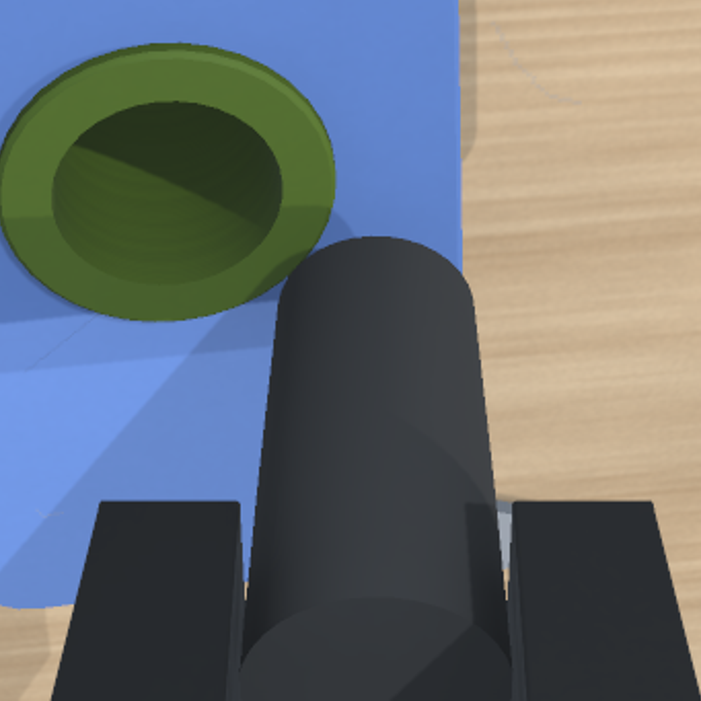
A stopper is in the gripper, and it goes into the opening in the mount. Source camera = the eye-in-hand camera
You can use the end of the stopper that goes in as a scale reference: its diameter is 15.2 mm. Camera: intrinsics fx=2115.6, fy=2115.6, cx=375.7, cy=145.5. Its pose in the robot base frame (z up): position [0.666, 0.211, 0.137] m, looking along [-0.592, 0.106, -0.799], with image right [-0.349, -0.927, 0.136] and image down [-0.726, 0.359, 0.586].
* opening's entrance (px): (167, 196)
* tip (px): (376, 313)
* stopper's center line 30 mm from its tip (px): (376, 641)
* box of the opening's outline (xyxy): [51, 101, 282, 285]
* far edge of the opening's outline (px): (184, 283)
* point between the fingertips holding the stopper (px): (376, 611)
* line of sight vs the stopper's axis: 41°
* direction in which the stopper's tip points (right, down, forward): [0.00, -0.59, 0.81]
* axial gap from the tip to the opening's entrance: 4 mm
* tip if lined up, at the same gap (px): (171, 231)
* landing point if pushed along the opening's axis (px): (368, 277)

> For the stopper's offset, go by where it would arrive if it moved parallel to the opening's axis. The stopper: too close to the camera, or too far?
Too far

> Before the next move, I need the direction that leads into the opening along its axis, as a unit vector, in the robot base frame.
[0.00, 0.00, -1.00]

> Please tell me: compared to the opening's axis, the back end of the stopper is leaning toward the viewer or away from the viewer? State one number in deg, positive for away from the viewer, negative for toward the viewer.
-1

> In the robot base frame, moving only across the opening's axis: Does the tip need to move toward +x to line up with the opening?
yes

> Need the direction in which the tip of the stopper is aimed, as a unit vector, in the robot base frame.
[-0.05, -0.13, -0.99]

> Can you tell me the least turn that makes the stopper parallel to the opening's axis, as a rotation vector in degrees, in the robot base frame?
[7, -3, 0]

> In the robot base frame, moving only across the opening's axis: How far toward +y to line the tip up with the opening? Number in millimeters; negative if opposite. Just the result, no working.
10
